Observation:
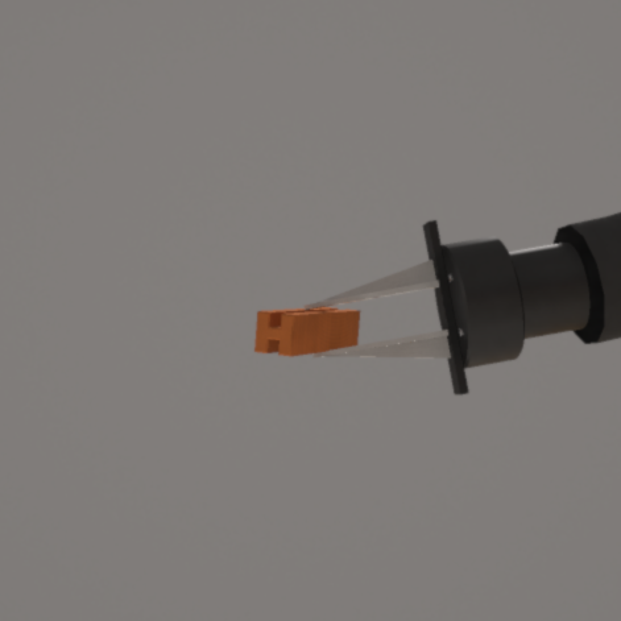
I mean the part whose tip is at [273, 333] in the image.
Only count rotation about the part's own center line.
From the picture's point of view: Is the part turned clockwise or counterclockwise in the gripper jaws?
clockwise
